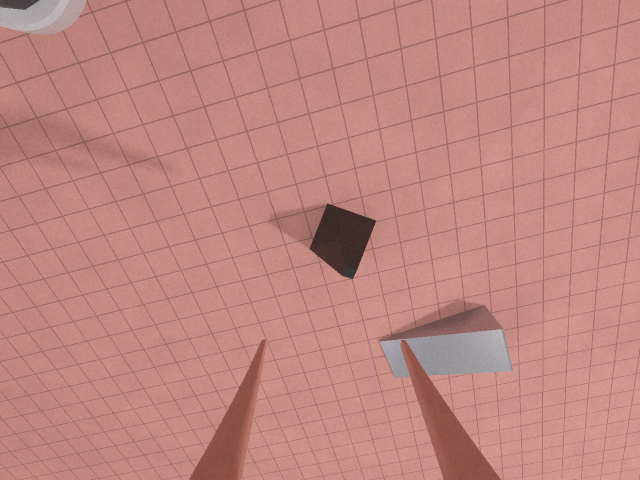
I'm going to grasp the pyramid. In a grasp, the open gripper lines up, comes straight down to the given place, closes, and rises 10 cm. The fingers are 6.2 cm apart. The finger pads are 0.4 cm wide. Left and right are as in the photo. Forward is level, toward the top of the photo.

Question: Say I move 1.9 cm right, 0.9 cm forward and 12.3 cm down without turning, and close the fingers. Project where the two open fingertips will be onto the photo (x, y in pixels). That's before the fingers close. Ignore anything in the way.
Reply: [309, 226] and [388, 227]

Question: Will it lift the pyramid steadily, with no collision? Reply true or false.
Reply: false

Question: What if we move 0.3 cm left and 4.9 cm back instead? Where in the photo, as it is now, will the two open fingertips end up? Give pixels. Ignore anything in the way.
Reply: [266, 417] and [385, 417]

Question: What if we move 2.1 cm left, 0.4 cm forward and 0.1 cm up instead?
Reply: [217, 337] and [355, 337]

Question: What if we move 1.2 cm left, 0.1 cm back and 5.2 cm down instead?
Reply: [258, 285] and [361, 286]

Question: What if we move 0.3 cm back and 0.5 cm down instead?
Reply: [267, 339] and [397, 340]
